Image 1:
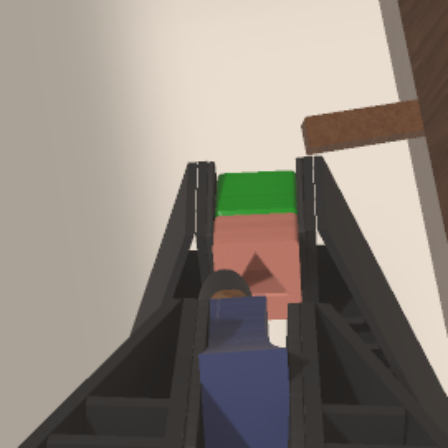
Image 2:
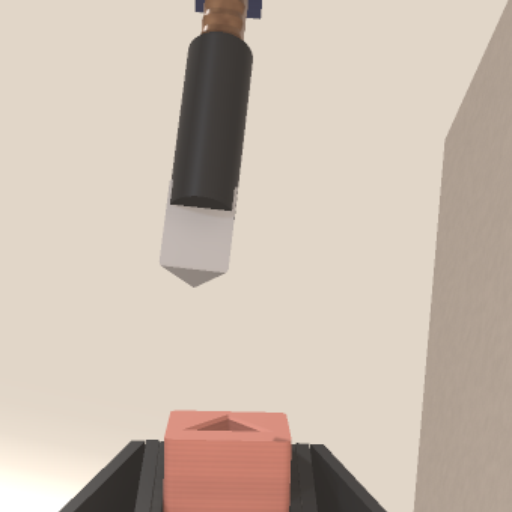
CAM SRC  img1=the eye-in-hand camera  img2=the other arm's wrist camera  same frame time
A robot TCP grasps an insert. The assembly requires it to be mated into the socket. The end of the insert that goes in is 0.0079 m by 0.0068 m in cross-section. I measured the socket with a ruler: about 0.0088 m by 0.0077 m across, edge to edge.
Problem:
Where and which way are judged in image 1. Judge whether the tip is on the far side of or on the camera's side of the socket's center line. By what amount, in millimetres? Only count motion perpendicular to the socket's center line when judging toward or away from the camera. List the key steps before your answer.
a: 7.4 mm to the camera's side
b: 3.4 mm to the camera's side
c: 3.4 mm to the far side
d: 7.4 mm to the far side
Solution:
Image 1: tip at [224, 299], socket at [258, 282]
Image 2: tip at [193, 275], socket at [228, 425]
Let g be the gap along the axis, d the offset away from image 1's camera, and s the offset to the right in image 1
s ≈ -5.0 mm
In image 1 it looks 2.6 mm out along the axis: 0.56 g + 0.83 d + 0.02 s = 2.6
In image 2 it looks 17.1 mm out along the axis: 0.98 g - 0.21 d - 0.02 s = 17.1
Solving: g = 15.8 mm, d = -7.4 mm
So: a
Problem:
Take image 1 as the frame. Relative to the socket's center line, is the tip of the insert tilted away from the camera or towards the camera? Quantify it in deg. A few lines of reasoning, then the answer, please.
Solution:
If it were straight, the insert would be seen about 35° from end-on
It's seen about 10° from end-on
Its tail end leans 35 - 10 = 25° towards the camera, so its tip points away from the camera
So: 25 degrees away
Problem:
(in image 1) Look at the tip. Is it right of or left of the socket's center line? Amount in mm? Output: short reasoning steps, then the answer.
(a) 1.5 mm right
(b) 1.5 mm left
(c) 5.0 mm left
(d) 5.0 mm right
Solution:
Tip at [224, 299], socket at [258, 282]
Gap along the axis ≈ 15.8 mm
Pushed straight in, it lands at [227, 241]
Its miss has a component of 32.0 px left
Scale that way ≈ 6.36 px/mm
Offset = 32.0 / 6.36 = 5.0 mm
So: c
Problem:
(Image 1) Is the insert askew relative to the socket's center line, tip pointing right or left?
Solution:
left
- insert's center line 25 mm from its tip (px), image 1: [230, 331]
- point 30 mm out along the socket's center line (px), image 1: [256, 401]
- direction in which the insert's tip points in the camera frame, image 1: [-0.04, -0.15, 0.99]
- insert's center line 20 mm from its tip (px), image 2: [213, 116]
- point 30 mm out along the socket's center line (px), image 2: [234, 149]
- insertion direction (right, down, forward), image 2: [-0.02, 0.98, 0.20]
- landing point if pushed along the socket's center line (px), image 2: [191, 410]
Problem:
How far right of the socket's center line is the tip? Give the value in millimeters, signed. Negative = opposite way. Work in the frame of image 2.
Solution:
-4.2
